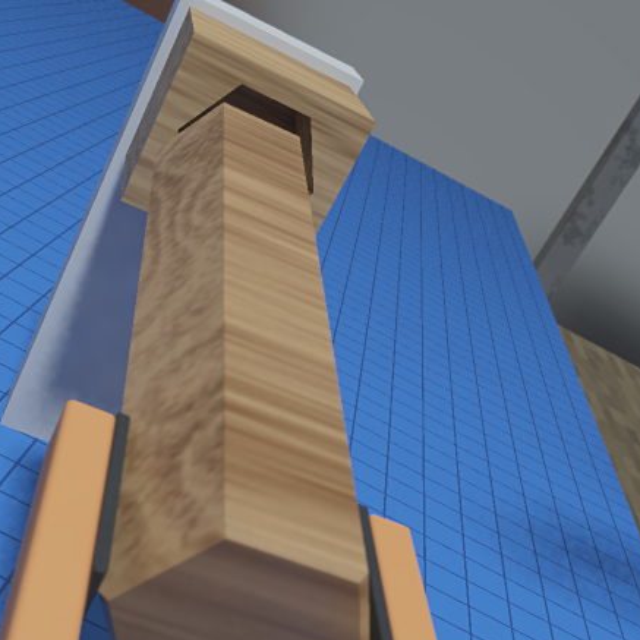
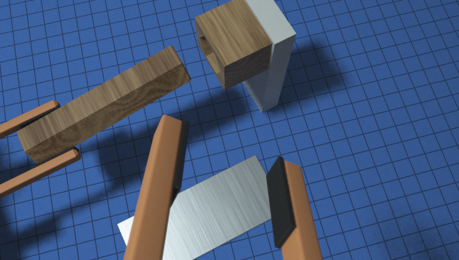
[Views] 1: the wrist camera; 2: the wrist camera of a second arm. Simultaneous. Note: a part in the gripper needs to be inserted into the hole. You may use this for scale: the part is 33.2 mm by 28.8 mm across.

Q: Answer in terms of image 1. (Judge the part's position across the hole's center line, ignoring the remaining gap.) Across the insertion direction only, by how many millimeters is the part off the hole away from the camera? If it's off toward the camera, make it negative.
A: -3 mm

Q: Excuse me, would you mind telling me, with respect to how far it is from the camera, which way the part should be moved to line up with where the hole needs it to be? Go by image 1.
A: Farther from the camera

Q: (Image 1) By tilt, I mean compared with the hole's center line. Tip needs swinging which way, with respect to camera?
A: Away from the camera.

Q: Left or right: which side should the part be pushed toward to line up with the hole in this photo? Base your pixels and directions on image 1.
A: right

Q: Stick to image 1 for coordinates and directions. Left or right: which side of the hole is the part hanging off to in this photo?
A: left

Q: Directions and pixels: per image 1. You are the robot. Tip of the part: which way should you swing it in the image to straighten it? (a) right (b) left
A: b

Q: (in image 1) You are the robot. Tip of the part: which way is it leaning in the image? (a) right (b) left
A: a

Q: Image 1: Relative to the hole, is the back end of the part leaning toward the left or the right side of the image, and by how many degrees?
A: Toward the left side, 4.4 degrees
